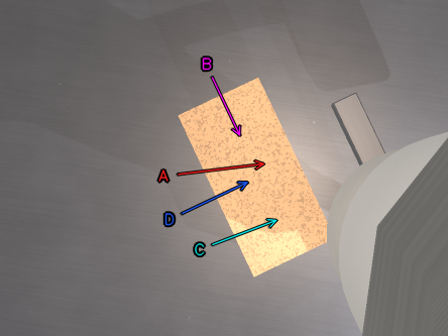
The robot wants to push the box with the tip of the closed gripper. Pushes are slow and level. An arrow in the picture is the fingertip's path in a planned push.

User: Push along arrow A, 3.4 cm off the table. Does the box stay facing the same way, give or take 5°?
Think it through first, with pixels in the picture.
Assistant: The push goes from (177, 174) to (263, 163).
In the picture, it goes mostly right.
The center of mass is at (260, 176).
The push's line passes above the center of mass.
Pushing right, above the center of mass, turns it clockwise.
Answer: No.
